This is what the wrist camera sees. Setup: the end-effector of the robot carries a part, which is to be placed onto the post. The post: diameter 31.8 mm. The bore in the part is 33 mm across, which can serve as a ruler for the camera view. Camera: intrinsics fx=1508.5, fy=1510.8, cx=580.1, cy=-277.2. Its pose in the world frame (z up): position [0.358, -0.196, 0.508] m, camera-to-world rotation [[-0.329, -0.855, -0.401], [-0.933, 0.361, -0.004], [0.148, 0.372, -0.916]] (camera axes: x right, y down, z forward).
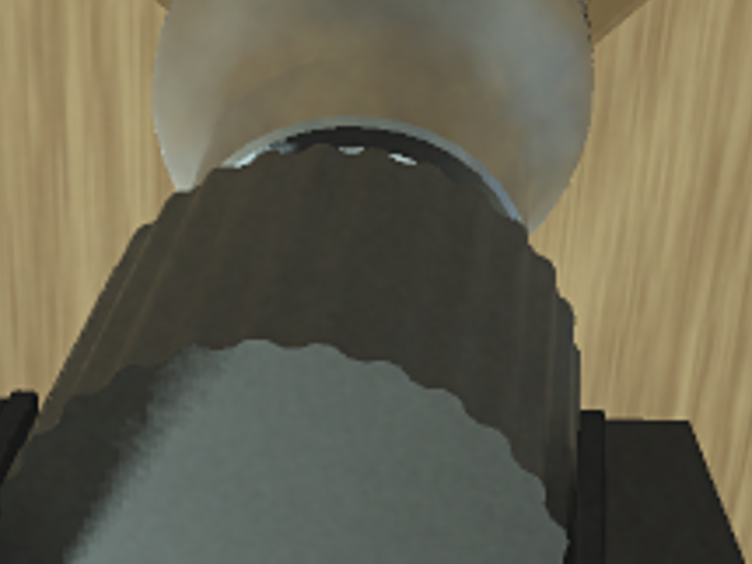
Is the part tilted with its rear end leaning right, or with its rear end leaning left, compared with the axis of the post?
left

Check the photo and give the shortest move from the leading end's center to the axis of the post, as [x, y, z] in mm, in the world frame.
[-2.2, 1.0, 0.2]

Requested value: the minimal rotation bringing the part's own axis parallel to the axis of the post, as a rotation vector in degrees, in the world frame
[4, -3, 0]

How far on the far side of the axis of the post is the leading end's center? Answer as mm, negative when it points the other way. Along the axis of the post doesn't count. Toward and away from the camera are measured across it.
-2.5

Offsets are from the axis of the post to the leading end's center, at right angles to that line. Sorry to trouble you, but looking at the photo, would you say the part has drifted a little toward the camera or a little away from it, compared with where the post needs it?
toward

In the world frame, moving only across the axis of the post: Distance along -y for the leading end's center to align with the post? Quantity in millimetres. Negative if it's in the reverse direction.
-1.0
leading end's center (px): [339, 360]
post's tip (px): [352, 277]
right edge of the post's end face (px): [521, 292]
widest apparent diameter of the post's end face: 344 px
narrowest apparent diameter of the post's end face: 291 px
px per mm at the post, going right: 11.3
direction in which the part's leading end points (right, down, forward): [0.01, -0.26, 0.97]
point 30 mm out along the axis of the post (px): [317, 549]

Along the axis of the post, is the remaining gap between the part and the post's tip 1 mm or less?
no
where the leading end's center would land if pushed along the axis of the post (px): [353, 253]
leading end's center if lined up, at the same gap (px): [338, 386]
